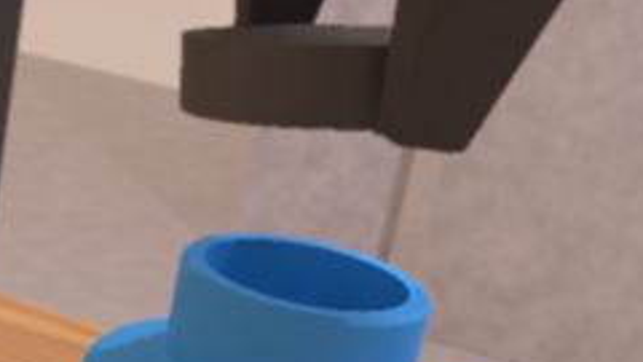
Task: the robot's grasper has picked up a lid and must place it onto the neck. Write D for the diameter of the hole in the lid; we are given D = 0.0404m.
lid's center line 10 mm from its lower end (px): (334, 41)

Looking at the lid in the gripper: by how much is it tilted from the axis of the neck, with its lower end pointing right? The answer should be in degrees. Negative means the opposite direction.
9

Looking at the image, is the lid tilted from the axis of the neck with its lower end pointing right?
yes

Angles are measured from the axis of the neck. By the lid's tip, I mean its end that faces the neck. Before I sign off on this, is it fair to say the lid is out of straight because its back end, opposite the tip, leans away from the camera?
Yes

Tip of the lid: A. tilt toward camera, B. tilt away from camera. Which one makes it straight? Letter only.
B
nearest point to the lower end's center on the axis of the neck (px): (342, 112)
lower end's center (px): (330, 111)
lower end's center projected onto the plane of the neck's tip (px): (294, 272)
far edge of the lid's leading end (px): (335, 95)
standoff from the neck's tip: 2.51 cm
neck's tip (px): (306, 272)
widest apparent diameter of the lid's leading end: 306 px
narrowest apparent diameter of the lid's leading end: 36 px
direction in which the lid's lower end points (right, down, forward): [0.00, 0.97, 0.26]

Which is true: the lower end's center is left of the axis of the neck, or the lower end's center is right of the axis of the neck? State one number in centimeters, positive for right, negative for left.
-0.18

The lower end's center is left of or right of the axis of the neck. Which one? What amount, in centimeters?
left, 0.18 cm
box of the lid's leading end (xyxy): [179, 94, 485, 131]
